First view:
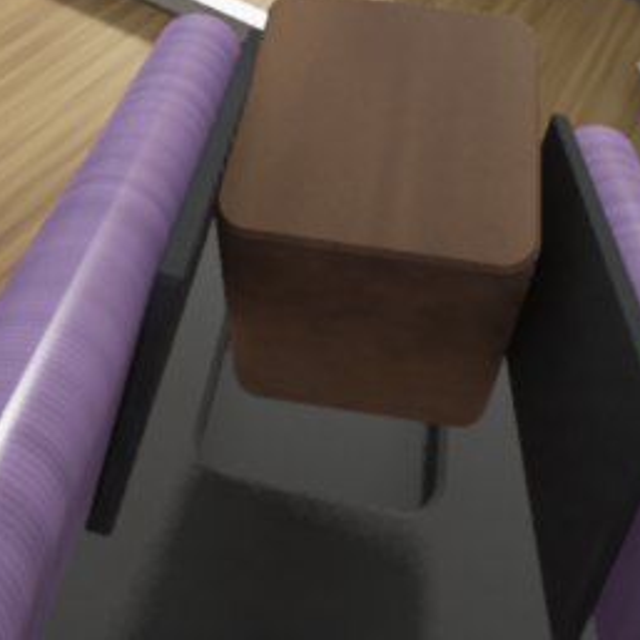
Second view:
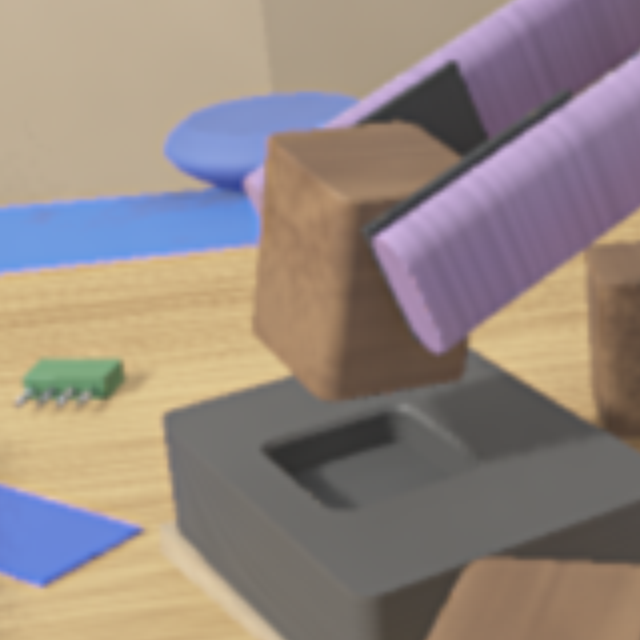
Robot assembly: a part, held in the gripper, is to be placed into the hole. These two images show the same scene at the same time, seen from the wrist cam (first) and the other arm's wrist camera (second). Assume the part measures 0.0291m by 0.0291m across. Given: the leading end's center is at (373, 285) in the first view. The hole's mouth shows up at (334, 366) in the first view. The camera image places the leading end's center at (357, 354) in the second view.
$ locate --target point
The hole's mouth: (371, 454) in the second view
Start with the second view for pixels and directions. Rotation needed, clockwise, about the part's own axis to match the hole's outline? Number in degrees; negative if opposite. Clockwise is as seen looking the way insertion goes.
0
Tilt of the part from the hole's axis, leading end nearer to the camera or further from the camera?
further
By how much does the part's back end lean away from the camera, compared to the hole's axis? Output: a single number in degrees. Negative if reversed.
-3
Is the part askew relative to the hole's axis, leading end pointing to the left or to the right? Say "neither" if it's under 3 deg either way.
left
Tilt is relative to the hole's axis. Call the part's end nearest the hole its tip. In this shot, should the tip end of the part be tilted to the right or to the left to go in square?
It should be tilted to the right.
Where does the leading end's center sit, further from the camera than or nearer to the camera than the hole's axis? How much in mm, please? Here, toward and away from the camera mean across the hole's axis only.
further, 1.3 mm
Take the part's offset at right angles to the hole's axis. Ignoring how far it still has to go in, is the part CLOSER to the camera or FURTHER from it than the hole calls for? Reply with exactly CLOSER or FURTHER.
FURTHER
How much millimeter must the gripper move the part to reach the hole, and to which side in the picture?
1.1 mm to the right
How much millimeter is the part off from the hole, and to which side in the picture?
1.1 mm to the left
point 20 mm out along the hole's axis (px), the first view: (361, 281)
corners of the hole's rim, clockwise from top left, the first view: (250, 245), (448, 288), (436, 514), (193, 463)
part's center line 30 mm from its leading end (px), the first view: (387, 144)
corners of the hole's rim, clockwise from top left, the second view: (259, 445), (400, 402), (486, 462), (338, 512)
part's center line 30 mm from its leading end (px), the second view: (376, 192)
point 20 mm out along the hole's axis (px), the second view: (363, 352)
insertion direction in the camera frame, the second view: [0.02, 0.86, 0.51]
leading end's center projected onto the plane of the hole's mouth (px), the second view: (364, 451)
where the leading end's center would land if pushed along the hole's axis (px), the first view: (346, 366)
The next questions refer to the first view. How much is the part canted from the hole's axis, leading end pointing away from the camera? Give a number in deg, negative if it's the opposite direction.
8
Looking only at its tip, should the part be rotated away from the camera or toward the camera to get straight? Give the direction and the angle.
Toward the camera, 8°
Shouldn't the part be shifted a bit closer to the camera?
Yes
